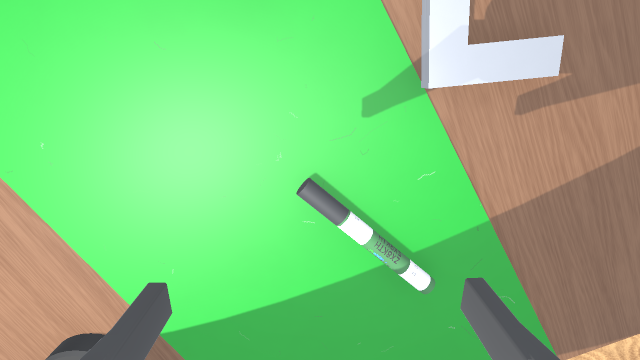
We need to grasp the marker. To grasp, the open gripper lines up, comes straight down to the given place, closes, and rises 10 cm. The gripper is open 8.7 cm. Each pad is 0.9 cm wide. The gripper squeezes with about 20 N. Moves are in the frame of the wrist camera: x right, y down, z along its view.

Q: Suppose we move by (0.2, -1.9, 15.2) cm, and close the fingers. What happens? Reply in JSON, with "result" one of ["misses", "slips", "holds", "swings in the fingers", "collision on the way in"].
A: {"result": "holds"}

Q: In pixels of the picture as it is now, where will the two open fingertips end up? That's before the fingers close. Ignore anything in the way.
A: (265, 199) and (376, 198)

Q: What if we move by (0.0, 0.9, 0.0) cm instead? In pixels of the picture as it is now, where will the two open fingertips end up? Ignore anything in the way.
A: (170, 326) and (461, 322)

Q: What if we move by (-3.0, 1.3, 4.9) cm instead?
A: (155, 285) and (347, 283)

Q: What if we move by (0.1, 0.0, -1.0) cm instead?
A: (158, 310) and (483, 305)

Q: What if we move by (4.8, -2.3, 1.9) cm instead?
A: (329, 212) and (571, 210)

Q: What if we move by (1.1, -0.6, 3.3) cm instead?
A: (238, 251) and (452, 248)

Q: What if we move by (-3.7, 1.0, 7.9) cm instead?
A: (172, 261) and (330, 259)

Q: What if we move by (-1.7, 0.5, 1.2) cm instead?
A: (136, 298) and (394, 294)

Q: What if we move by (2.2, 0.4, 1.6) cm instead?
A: (257, 291) and (505, 288)
